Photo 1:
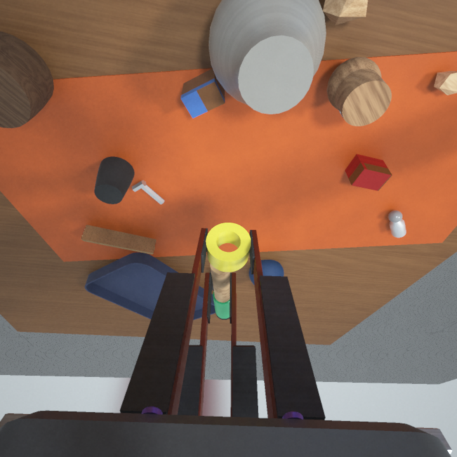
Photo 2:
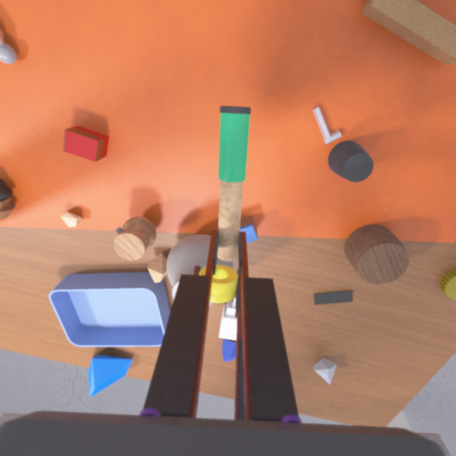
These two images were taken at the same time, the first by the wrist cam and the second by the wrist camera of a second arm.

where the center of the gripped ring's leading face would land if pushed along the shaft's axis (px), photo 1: (228, 263)
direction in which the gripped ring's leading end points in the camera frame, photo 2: [0.10, -0.93, -0.34]
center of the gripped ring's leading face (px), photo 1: (227, 253)
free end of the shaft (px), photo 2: (227, 256)
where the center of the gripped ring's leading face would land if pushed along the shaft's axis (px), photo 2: (219, 255)
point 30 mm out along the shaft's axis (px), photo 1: (218, 239)
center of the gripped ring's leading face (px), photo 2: (218, 273)
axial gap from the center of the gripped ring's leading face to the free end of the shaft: 14.0 mm
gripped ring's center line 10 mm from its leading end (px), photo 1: (228, 245)
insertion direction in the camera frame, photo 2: [0.05, -0.92, -0.39]
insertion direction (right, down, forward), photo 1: [0.02, 0.58, 0.82]
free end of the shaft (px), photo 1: (220, 264)
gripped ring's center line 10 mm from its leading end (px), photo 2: (217, 286)
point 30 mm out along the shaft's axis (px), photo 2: (225, 293)
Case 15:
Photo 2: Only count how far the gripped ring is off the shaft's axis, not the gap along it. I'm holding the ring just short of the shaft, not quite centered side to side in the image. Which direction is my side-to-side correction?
Rightward.
